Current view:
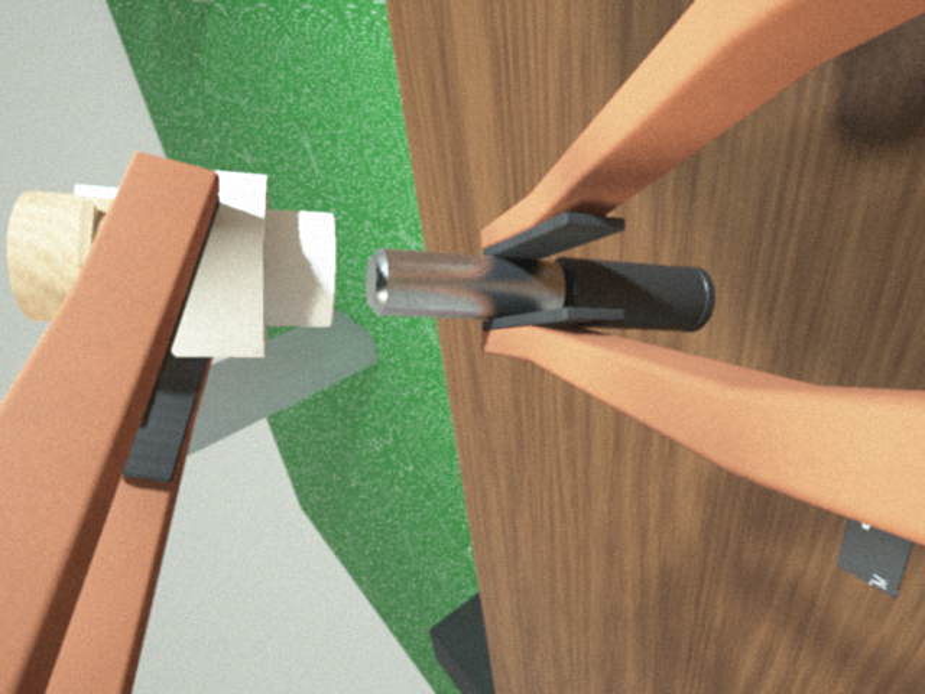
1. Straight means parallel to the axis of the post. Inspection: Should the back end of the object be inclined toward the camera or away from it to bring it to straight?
The back end should be inclined 3.9° toward the camera.
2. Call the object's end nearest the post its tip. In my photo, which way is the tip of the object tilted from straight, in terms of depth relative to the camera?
Toward the camera
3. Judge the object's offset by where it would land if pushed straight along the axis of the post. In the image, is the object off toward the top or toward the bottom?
Top
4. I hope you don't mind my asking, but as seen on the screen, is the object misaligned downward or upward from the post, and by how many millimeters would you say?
Upward, 1.7 mm
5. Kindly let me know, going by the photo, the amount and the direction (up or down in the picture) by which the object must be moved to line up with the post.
Down, 1.7 mm
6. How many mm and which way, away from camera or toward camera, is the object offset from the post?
5.2 mm toward the camera.
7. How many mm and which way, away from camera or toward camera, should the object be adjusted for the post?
5.2 mm away from the camera.
